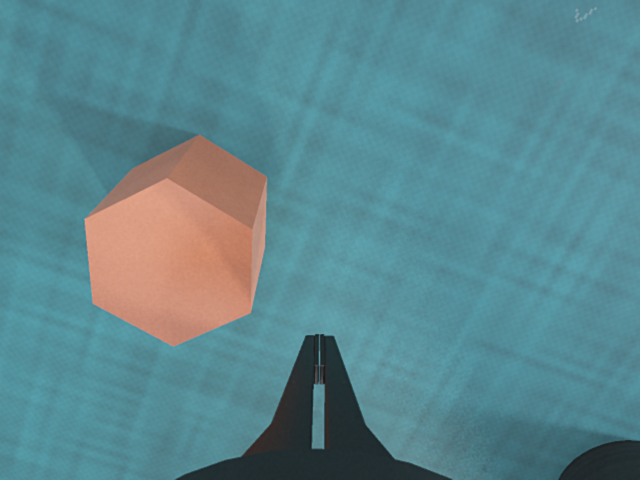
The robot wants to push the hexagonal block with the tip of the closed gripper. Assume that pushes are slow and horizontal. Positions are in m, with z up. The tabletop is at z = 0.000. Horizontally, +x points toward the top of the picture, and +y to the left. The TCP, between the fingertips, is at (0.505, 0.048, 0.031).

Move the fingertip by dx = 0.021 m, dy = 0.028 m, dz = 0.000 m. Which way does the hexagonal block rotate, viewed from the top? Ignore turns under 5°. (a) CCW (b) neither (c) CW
b
